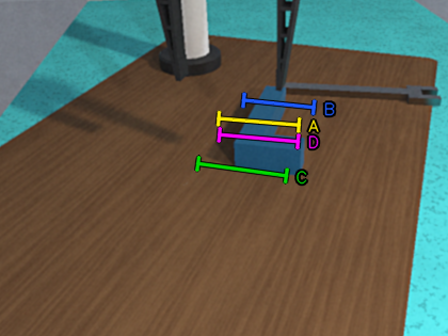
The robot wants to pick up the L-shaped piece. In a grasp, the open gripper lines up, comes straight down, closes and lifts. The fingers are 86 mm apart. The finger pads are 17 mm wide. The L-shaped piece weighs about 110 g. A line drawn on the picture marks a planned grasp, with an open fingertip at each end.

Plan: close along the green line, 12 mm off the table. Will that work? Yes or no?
No
